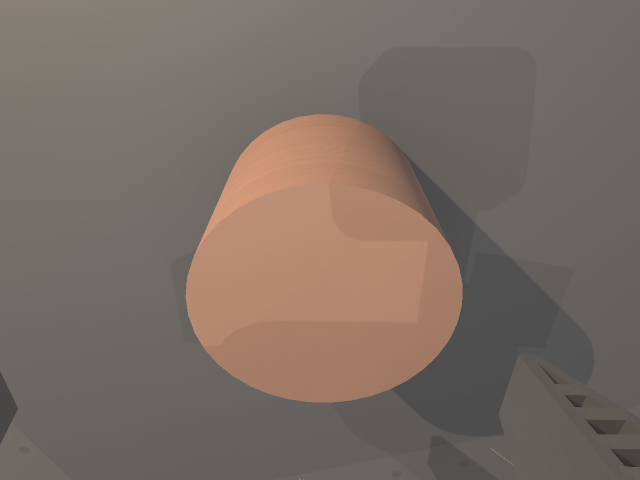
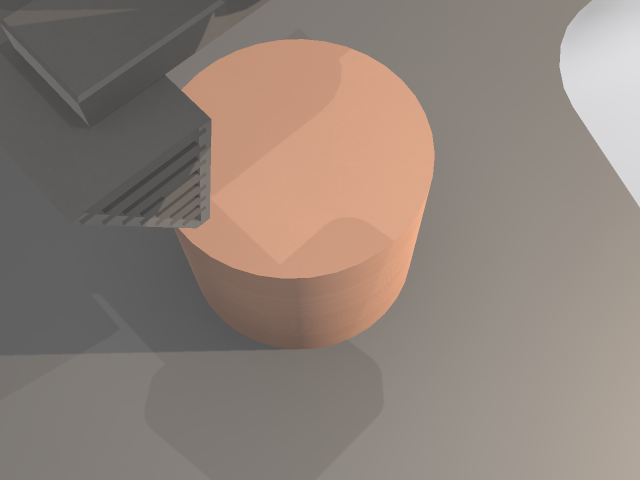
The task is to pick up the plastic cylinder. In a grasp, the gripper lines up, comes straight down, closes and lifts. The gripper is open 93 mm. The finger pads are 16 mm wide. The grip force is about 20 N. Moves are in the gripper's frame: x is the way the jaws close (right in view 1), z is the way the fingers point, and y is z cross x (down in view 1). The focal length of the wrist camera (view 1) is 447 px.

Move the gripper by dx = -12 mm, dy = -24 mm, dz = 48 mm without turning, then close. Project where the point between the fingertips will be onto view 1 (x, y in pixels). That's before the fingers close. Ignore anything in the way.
[226, 163]

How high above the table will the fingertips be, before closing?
37 mm

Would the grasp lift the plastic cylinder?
No.

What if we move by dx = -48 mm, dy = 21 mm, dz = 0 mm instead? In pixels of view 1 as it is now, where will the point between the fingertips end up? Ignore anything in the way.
[29, 451]

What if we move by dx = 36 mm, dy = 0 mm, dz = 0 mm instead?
[453, 385]

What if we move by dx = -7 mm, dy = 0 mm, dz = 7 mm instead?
[224, 353]

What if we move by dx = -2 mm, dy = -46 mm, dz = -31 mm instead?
[144, 269]

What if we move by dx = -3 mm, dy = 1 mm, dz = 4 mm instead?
[242, 371]

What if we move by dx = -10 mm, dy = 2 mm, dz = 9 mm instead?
[214, 353]
